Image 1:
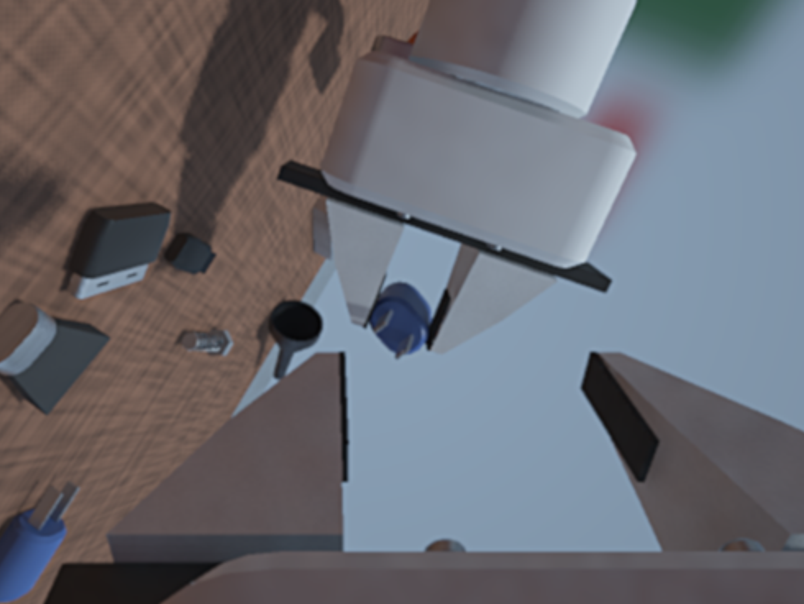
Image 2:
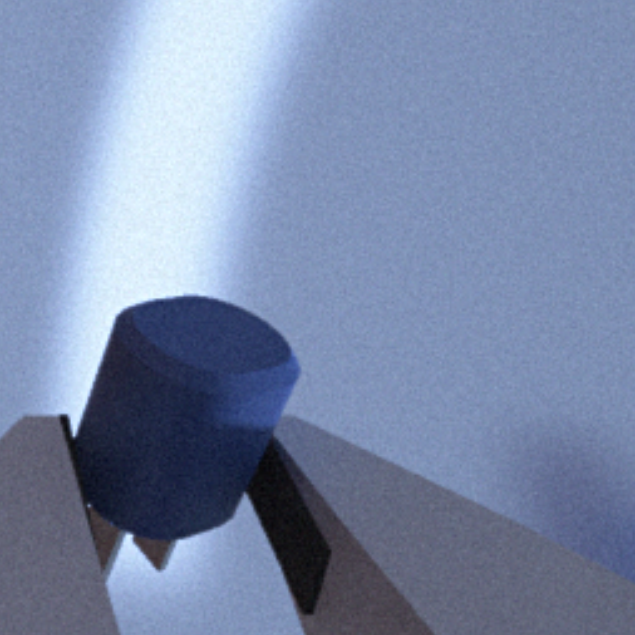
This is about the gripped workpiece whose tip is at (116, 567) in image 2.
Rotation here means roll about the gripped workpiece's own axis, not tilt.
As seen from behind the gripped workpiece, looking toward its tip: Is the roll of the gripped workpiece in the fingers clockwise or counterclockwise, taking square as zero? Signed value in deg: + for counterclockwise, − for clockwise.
+29
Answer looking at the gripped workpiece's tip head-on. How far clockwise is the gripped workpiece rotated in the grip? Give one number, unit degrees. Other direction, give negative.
+29
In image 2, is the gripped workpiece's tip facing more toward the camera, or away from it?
away
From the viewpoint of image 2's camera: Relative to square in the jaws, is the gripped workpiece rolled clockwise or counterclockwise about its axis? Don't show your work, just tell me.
counterclockwise
